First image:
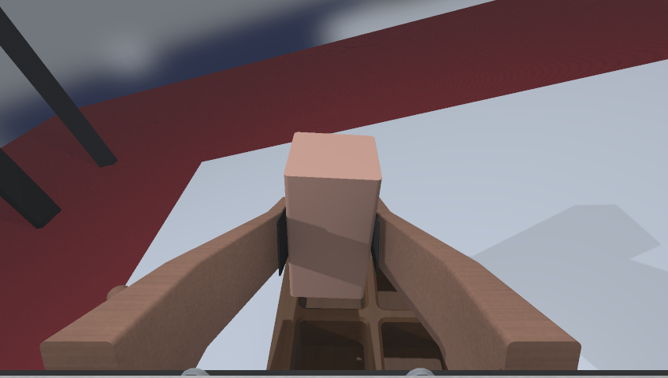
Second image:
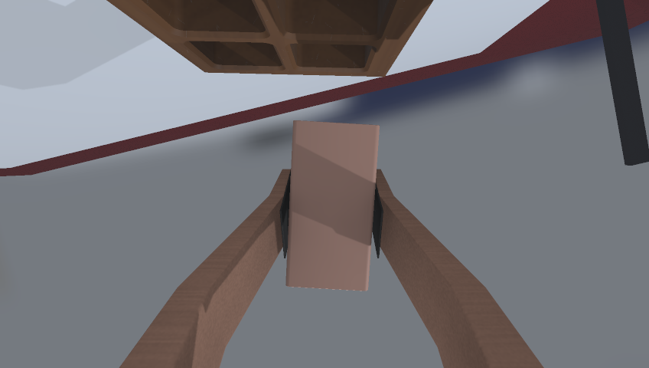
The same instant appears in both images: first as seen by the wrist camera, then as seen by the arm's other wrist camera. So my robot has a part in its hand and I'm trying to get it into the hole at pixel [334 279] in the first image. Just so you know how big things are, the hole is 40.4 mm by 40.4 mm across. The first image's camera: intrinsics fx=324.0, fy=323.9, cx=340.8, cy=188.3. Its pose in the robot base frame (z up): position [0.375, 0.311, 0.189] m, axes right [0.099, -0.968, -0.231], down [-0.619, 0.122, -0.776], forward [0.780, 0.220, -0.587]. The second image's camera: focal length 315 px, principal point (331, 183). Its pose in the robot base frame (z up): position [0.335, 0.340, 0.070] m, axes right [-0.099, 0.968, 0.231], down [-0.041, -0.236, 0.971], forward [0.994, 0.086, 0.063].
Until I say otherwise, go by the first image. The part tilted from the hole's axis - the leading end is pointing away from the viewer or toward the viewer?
Toward

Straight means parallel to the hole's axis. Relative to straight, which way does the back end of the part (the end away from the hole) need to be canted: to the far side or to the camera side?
Camera side

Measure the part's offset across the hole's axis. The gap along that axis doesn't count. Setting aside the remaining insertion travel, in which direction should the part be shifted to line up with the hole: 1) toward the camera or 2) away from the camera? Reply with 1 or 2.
2

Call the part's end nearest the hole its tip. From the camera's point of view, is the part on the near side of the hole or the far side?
The near side.

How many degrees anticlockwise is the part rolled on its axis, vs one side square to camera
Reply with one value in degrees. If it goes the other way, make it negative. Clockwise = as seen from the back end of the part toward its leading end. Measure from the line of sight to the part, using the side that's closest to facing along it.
0
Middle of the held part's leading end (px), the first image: (328, 269)
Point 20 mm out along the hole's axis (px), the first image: (334, 259)
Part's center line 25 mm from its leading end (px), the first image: (329, 235)
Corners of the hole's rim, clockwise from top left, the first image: (306, 255), (362, 256), (365, 307), (300, 305)
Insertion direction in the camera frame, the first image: [-0.02, 0.80, 0.60]
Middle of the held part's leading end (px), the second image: (335, 126)
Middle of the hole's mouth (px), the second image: (330, 59)
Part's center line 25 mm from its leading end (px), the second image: (332, 178)
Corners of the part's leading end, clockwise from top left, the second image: (292, 120), (380, 125), (369, 131), (301, 127)
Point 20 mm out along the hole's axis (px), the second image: (330, 97)
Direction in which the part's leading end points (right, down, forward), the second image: [0.06, -0.99, -0.09]
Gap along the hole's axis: 38.0 mm
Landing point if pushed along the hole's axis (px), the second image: (337, 44)
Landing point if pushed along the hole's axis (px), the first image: (328, 308)
